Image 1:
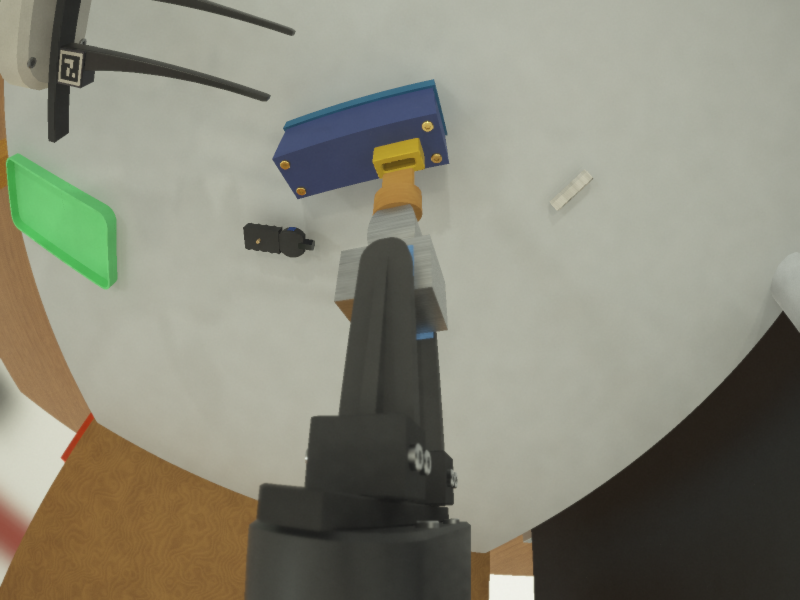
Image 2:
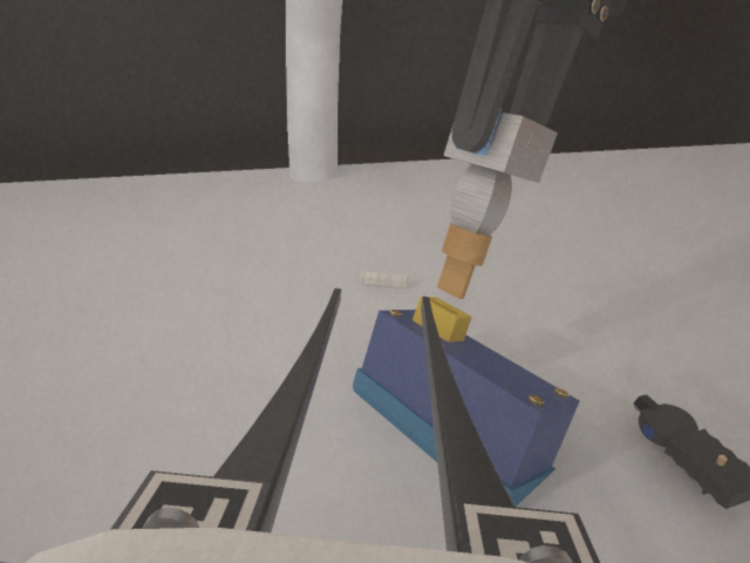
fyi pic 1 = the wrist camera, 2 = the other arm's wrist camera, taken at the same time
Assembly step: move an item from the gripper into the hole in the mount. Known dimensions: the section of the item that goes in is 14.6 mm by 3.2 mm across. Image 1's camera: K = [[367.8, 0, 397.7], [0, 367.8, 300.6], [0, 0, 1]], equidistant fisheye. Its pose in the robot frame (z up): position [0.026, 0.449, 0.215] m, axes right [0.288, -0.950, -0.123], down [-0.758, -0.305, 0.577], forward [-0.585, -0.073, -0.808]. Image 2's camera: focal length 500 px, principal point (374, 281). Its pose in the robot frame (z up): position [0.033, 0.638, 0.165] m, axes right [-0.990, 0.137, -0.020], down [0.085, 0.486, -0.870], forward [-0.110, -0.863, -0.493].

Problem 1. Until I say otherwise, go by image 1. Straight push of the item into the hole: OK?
Yes. It's lined up and straight, so slide it straight in.
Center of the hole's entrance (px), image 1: (398, 165)
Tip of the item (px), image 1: (398, 173)
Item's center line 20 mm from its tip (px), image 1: (397, 201)
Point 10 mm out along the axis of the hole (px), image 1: (398, 178)
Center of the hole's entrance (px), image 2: (445, 306)
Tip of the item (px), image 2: (450, 293)
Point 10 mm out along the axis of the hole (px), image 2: (452, 285)
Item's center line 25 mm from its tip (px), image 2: (467, 239)
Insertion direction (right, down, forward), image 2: [-0.27, 0.93, 0.25]
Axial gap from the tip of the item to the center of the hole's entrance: 6.3 mm
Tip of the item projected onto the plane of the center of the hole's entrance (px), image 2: (445, 306)
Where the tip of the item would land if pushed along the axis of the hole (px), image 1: (398, 165)
